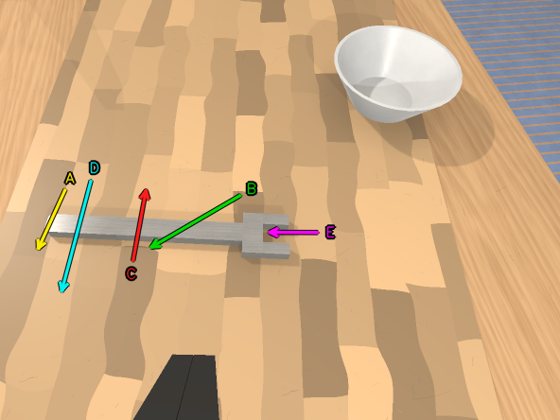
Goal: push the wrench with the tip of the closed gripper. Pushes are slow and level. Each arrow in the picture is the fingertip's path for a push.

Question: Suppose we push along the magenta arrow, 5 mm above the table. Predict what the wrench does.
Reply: It slides along with almost no turn.
